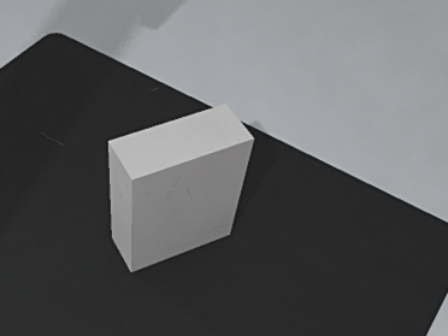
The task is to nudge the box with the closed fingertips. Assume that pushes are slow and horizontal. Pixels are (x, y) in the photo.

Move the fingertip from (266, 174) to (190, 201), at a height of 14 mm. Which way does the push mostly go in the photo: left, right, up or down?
left

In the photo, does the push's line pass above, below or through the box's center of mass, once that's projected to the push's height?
Above it

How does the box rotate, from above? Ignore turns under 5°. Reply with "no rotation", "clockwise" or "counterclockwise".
counterclockwise
